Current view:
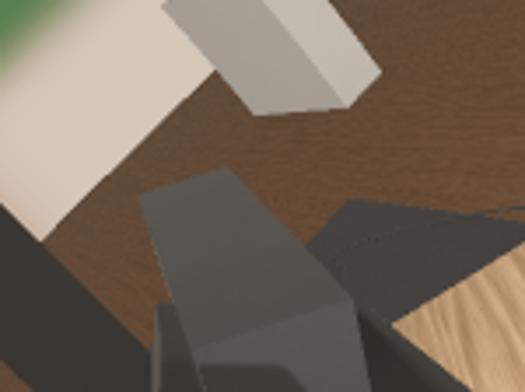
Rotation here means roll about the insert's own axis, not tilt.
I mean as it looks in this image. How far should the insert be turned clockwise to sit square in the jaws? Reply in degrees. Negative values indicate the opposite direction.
19.1
